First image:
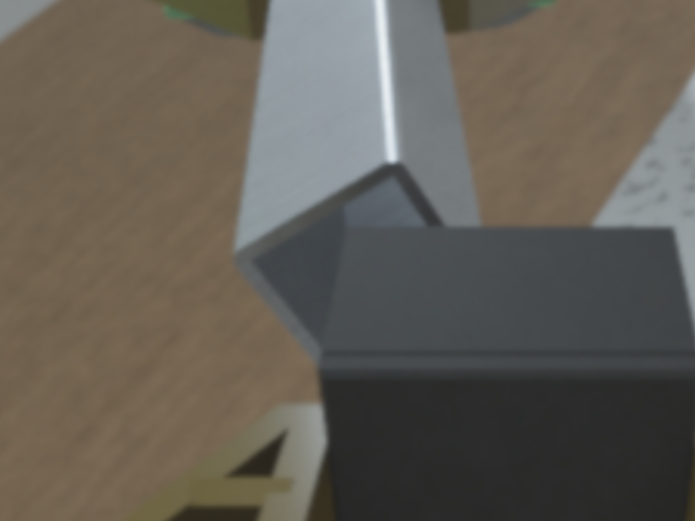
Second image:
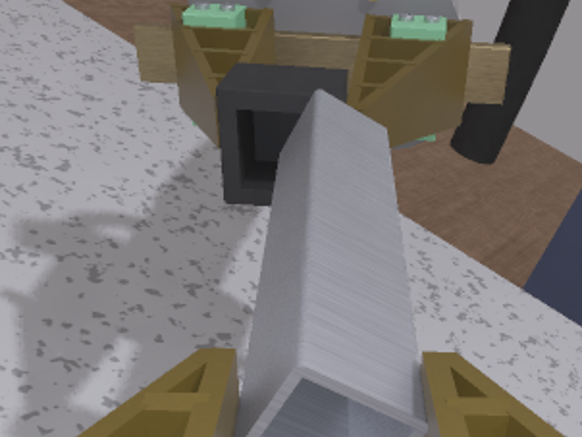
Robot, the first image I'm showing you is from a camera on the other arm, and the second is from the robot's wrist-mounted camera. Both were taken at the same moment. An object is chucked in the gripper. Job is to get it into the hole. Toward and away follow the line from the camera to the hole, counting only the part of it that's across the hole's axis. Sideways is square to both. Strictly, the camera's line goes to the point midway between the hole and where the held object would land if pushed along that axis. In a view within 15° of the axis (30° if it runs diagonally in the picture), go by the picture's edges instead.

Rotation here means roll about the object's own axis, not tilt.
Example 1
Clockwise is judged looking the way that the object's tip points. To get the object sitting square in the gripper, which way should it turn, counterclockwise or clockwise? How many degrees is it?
counterclockwise, 29 deg

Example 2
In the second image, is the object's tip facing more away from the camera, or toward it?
away
